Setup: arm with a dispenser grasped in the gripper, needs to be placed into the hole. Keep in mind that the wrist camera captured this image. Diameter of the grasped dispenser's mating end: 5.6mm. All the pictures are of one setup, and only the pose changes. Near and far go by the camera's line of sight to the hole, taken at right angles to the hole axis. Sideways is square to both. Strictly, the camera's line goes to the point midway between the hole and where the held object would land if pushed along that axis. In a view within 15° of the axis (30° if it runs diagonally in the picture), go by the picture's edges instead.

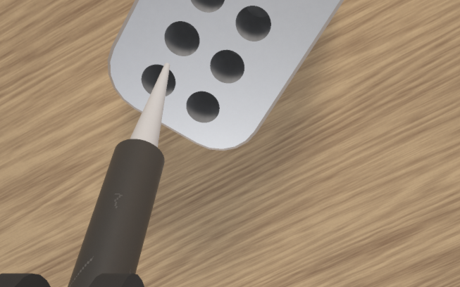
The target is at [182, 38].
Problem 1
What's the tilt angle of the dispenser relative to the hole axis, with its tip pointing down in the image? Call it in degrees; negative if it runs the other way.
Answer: -20
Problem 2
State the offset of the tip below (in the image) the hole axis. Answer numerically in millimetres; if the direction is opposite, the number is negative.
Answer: -1.0
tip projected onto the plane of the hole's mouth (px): [187, 34]

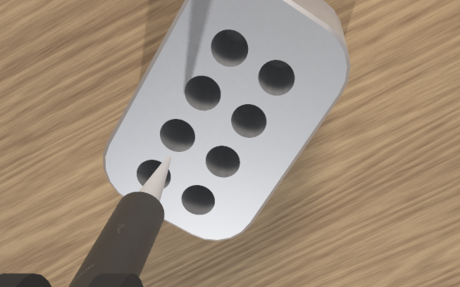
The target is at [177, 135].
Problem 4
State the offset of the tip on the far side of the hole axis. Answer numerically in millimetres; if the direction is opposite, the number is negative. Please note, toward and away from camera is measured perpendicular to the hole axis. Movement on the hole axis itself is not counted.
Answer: 1.3
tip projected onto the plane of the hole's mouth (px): [177, 140]

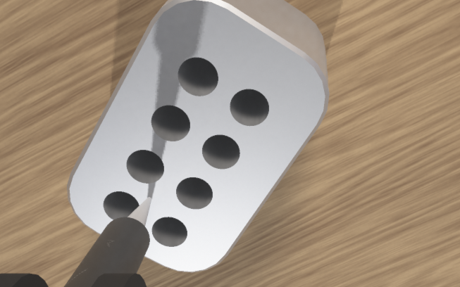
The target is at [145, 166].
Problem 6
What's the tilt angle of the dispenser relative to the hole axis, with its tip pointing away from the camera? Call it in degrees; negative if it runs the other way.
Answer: 13
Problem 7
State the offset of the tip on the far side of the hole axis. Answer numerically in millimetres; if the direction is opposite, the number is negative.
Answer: 7.4
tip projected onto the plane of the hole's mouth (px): [149, 198]

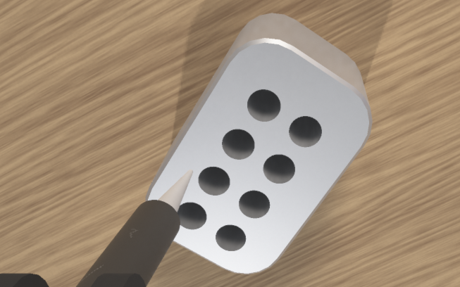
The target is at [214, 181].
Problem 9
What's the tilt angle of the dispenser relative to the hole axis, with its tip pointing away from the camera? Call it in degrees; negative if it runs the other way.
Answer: 1
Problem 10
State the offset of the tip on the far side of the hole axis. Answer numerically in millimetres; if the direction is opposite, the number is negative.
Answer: -10.5
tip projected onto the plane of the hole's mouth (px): [204, 139]

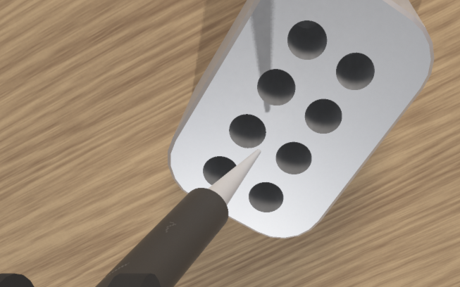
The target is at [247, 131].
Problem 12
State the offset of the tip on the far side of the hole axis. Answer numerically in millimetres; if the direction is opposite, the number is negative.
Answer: 1.4
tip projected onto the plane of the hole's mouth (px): [260, 139]
